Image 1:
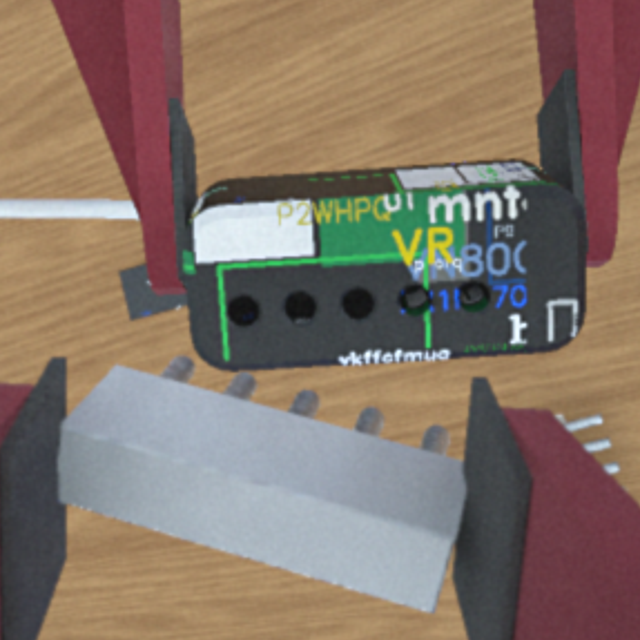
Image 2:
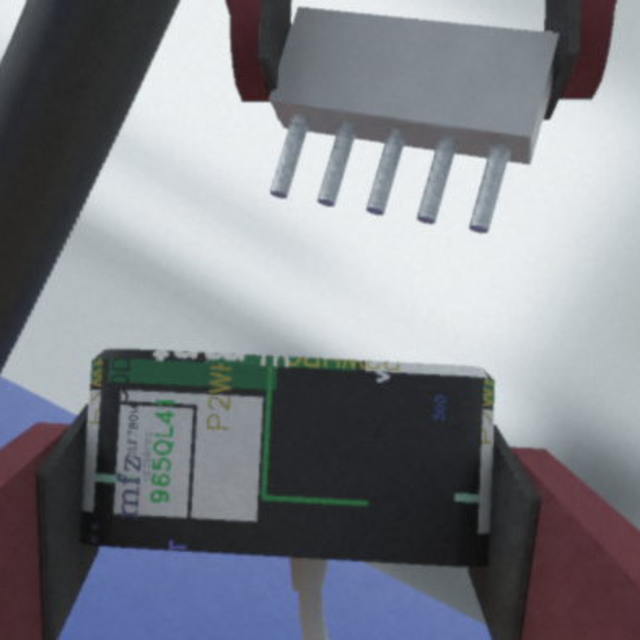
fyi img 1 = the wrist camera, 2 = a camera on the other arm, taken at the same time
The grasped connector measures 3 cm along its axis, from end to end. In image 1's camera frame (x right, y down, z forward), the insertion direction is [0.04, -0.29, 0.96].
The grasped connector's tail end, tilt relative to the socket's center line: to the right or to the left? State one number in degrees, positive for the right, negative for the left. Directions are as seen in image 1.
-13

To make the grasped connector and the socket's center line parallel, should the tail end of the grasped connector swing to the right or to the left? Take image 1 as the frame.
right

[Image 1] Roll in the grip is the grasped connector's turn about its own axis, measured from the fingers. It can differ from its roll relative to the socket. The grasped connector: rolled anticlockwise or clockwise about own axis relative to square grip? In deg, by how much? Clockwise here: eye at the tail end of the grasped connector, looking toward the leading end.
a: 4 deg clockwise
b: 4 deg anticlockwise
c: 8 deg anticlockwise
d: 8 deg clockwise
d

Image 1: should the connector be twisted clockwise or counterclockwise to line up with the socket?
counterclockwise

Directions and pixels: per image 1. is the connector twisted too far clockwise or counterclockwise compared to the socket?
clockwise

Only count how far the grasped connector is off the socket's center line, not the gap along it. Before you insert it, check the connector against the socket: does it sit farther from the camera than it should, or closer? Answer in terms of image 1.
Farther

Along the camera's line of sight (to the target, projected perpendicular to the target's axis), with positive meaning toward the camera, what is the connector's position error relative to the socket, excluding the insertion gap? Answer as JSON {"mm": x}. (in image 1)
{"mm": -5}

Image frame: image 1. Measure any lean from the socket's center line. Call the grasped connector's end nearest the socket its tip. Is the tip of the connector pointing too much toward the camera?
Yes

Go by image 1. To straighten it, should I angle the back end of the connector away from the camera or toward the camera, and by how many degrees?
Toward the camera, 3 degrees
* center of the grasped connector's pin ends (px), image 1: [307, 401]
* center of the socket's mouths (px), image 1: [358, 305]
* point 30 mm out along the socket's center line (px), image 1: [371, 369]
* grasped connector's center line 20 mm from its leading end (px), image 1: [268, 474]
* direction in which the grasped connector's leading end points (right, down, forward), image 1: [0.26, -0.36, 0.89]
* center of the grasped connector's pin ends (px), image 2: [374, 211]
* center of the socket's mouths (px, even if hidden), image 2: [318, 368]
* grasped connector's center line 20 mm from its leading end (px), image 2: [409, 92]
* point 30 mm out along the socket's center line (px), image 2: [328, 167]
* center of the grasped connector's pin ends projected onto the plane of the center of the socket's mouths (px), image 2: [367, 374]
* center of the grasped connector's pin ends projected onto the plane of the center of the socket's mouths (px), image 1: [305, 343]

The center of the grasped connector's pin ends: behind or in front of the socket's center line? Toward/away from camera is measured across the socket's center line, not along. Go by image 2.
behind

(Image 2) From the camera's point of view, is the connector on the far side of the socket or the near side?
The far side
